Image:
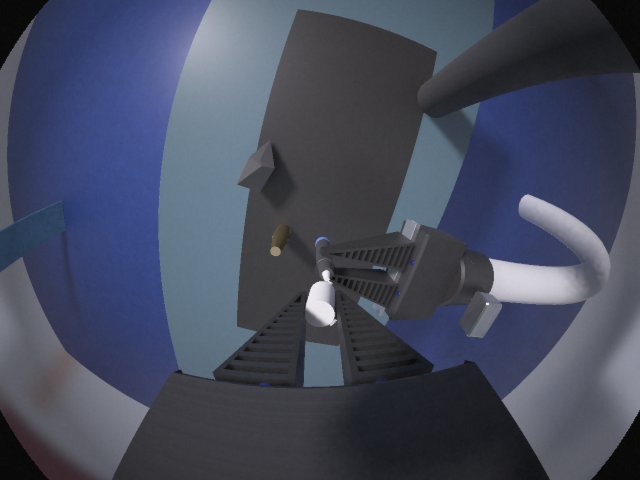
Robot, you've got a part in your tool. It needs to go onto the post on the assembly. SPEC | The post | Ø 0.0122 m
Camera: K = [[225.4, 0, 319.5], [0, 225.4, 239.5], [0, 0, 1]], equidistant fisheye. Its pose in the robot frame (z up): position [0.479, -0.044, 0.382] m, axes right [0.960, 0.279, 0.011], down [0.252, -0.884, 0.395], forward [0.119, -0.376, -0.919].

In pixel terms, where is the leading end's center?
(322, 292)
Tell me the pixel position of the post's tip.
(326, 279)
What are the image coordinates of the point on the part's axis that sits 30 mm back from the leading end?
(319, 314)
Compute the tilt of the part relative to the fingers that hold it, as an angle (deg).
8°
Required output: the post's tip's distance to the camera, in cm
16.5 cm
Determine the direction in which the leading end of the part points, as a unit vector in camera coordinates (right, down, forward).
[0.07, -0.17, 0.98]
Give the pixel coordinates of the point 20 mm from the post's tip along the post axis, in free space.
(328, 294)
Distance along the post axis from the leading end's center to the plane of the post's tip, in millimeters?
16.8 mm
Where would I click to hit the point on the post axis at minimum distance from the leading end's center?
(328, 291)
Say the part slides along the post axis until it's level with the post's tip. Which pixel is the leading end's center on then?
(321, 280)
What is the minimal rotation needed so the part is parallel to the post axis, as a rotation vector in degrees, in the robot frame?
[7, 8, -1]
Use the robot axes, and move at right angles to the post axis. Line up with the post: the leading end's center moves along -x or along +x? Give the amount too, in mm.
+x, 3.3 mm
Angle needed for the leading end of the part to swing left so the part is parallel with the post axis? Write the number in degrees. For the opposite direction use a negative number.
+5
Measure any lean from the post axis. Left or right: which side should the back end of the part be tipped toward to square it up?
Right
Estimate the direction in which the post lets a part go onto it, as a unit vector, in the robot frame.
[0.01, -0.07, -1.00]
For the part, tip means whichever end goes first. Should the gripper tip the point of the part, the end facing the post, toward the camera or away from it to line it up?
Toward the camera
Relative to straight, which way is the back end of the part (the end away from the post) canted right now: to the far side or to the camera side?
Camera side
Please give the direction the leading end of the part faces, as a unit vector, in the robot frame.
[0.14, -0.20, -0.97]
